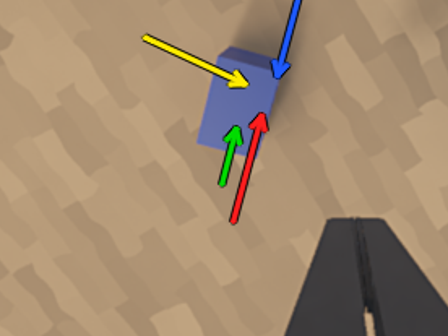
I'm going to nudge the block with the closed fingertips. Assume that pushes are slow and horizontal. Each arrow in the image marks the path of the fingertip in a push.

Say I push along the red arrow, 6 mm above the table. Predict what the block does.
It slides, and turns counterclockwise by about 20° (seen from above).

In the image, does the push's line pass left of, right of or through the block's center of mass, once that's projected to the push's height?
Right of it

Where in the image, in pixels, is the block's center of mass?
(242, 100)

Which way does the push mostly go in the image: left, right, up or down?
up
